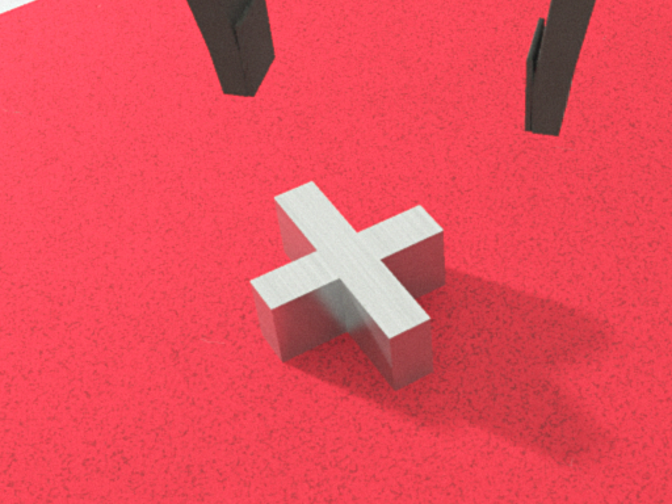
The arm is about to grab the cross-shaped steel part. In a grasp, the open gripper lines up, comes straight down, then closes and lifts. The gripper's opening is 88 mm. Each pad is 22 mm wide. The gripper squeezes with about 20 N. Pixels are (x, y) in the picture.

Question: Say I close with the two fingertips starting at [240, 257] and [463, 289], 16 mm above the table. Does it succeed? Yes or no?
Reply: Yes
